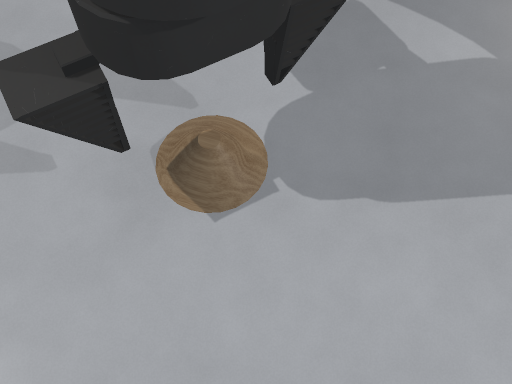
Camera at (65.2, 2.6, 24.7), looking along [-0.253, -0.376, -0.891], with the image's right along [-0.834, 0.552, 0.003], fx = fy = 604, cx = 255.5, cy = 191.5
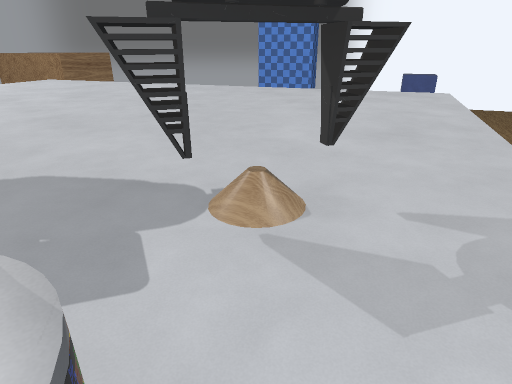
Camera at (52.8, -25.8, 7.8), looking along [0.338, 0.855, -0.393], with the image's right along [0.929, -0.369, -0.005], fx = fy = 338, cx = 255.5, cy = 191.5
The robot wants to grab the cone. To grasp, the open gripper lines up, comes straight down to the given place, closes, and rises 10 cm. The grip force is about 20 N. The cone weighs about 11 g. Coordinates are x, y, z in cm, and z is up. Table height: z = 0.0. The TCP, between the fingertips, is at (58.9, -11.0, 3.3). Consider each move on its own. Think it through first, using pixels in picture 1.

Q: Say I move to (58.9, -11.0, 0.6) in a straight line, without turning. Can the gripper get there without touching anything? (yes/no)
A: Path of the gripper's tip: (199, 110) to (204, 142)
Height above the table: 3.3 cm to 0.6 cm
Nothing is in the way.
Answer: yes

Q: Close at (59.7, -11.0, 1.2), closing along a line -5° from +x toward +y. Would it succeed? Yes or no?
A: Open fingertips: (119, 173) and (253, 113)
Their height above the table: 1.2 cm
Way in: clear.
The fingers overlap it by 0.8 cm from their tips.
They meet a corner or a slope.
That's too steep for friction to hold.
Answer: No
